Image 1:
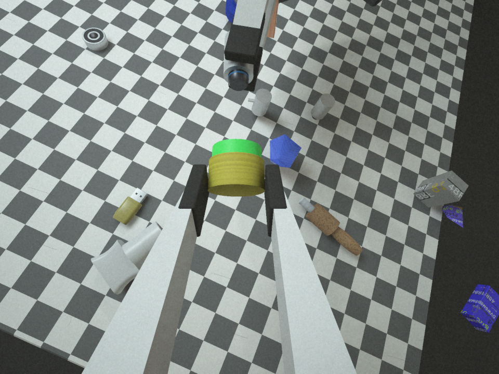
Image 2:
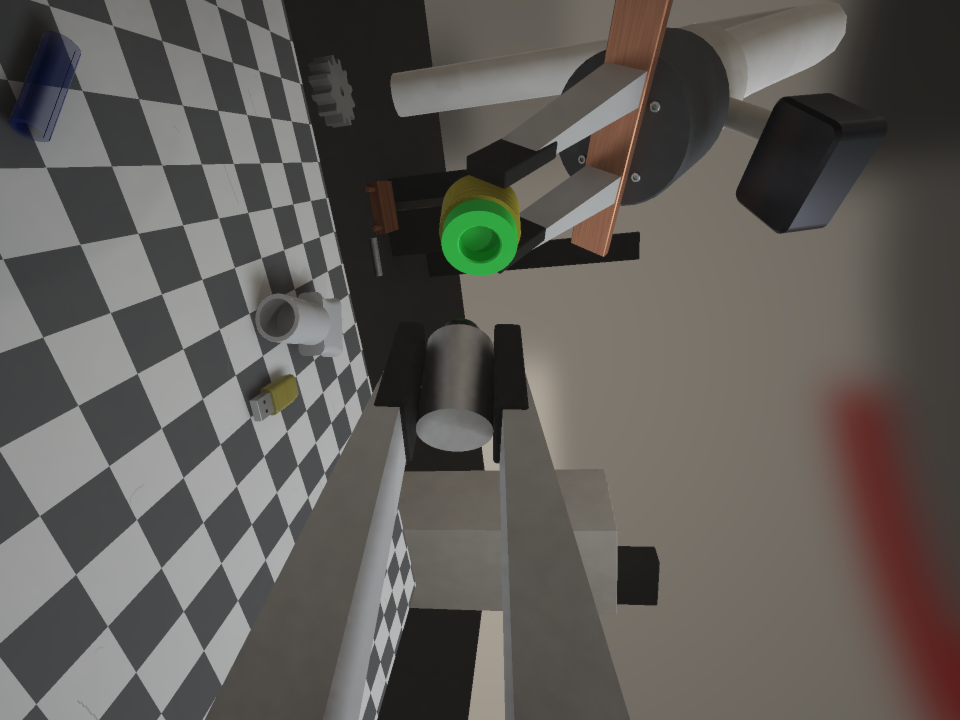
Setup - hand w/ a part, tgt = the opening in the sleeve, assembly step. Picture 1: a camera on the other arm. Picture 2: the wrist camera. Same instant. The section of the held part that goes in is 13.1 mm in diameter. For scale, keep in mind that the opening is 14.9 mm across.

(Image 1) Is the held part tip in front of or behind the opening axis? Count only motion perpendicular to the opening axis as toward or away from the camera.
Behind
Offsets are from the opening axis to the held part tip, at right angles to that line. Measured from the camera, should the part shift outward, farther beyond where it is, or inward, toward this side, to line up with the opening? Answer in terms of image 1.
Inward
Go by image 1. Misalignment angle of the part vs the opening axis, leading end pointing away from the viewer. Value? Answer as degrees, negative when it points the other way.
0.0
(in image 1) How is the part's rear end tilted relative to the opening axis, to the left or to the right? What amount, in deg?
0.0°
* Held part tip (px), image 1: [238, 85]
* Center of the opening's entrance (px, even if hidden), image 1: [236, 149]
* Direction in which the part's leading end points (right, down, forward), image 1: [0.00, 0.97, -0.25]
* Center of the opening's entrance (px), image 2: [479, 245]
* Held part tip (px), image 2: [461, 331]
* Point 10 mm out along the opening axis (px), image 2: [478, 261]
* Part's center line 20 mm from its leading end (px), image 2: [457, 385]
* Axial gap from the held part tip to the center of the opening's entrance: 44.5 mm
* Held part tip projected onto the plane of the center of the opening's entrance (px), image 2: [467, 244]
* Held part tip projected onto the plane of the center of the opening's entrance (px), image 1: [237, 152]
